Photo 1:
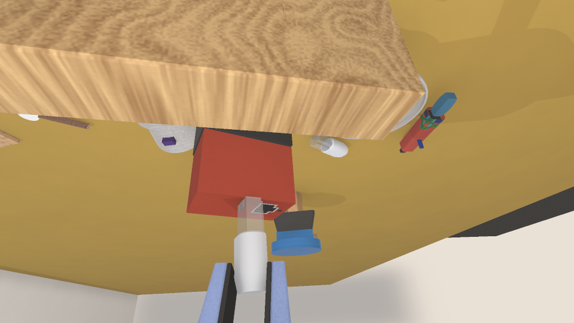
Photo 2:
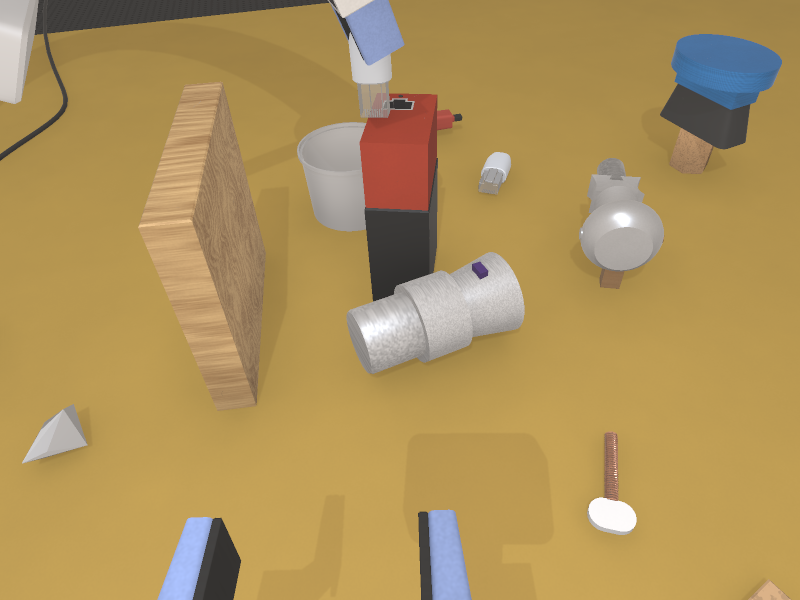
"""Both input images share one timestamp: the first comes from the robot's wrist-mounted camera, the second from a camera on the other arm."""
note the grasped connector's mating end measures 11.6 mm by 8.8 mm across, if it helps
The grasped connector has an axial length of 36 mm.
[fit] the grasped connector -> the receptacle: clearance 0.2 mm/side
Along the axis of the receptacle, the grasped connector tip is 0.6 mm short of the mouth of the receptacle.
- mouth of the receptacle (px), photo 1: (263, 208)
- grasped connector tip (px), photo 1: (248, 201)
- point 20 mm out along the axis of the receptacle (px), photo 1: (264, 251)
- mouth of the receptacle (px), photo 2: (398, 105)
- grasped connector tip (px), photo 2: (375, 114)
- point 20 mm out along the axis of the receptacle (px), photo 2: (396, 58)
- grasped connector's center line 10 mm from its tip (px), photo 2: (373, 91)
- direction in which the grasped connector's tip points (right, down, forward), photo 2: [0.05, 0.74, 0.67]
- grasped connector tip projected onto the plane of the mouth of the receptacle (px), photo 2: (375, 115)
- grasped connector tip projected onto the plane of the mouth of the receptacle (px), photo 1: (248, 200)
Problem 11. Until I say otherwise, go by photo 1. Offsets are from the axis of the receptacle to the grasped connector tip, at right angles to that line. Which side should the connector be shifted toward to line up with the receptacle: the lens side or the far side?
the far side
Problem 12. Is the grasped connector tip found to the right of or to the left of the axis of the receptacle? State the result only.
left
